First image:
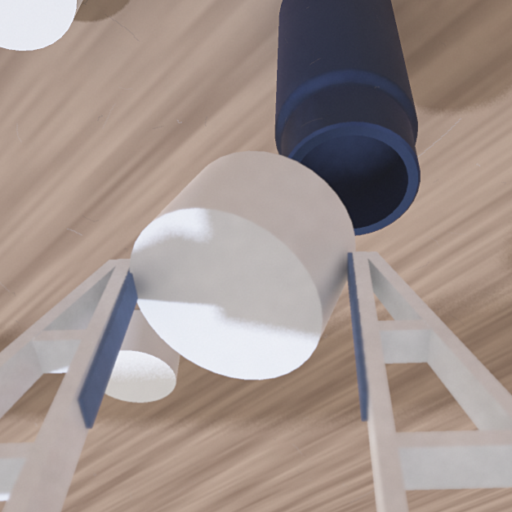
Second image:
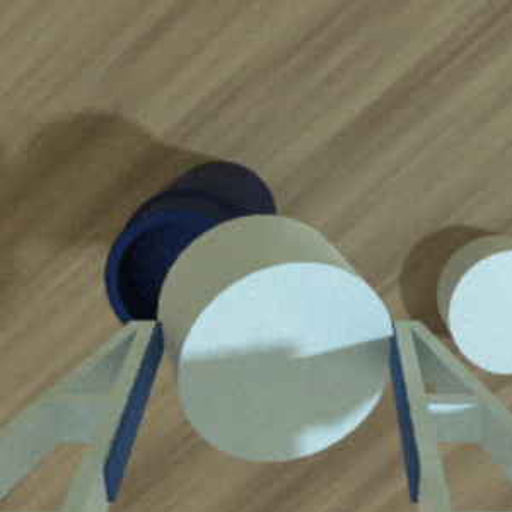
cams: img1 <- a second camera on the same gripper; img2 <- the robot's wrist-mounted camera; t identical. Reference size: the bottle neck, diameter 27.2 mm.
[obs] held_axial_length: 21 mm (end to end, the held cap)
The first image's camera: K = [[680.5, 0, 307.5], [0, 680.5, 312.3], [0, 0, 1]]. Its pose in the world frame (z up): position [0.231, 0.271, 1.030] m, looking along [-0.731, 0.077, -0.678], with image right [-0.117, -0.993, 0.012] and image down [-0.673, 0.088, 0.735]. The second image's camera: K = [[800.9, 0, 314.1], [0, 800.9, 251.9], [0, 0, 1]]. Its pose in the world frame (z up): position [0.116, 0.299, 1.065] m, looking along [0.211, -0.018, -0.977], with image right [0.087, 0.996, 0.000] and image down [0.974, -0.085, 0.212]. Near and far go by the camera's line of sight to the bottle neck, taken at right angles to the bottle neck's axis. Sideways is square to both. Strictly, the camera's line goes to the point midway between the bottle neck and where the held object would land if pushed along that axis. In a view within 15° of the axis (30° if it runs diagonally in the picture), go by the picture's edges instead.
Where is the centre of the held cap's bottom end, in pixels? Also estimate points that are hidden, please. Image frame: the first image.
[268, 235]

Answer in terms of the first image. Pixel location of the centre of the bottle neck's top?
[350, 185]

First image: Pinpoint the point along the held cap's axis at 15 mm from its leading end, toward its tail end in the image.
[236, 281]

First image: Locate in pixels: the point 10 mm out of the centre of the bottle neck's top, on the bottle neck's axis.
[353, 218]

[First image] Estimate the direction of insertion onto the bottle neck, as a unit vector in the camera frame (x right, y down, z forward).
[-0.01, -0.73, 0.68]

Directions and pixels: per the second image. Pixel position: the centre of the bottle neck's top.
[177, 281]

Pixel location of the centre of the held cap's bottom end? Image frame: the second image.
[255, 306]

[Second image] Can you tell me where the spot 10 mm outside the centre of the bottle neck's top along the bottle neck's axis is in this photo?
[167, 295]

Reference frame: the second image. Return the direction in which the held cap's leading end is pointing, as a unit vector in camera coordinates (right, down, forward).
[-0.31, -0.36, 0.88]

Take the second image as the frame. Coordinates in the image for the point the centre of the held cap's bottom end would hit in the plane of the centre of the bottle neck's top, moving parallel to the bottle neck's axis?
[261, 284]

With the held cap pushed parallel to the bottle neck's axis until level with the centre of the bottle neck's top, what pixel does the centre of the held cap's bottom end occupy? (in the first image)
[270, 185]

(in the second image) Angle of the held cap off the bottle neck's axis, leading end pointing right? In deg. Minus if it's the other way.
-20

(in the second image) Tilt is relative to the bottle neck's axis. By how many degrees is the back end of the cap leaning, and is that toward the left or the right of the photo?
20°, toward the right.

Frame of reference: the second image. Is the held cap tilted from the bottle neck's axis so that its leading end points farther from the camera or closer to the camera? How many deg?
1° closer

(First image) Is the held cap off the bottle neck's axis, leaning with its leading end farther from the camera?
Yes

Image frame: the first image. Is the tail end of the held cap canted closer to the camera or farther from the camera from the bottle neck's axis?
Closer
